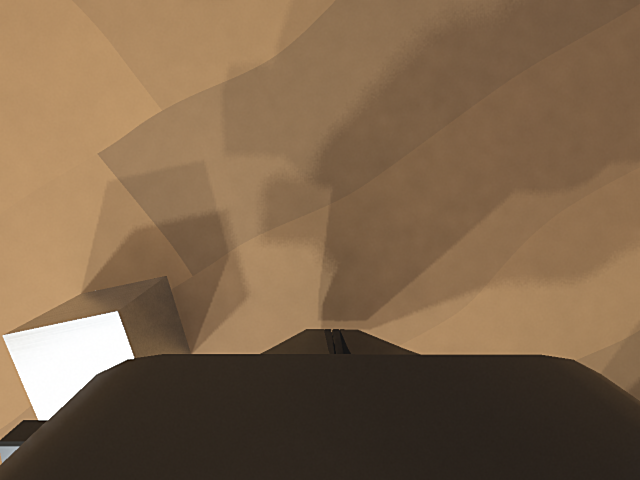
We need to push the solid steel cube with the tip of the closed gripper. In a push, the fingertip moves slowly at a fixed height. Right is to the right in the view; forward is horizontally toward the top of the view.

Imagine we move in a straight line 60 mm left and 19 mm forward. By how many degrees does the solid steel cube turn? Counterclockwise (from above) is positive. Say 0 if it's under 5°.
29
